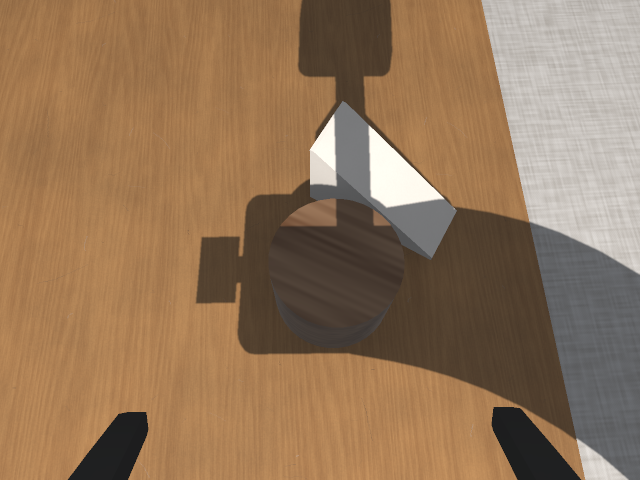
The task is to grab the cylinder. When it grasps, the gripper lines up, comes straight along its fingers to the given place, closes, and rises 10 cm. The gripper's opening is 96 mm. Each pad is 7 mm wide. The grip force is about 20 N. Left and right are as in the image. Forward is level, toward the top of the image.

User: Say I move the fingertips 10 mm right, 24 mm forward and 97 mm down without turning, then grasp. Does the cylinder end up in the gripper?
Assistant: No.

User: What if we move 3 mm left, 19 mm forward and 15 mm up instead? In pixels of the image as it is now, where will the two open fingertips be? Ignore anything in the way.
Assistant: [129, 342] and [492, 338]

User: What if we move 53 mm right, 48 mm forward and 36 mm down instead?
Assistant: [332, 289] and [584, 287]

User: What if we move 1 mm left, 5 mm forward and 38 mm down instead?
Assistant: [176, 412] and [452, 408]
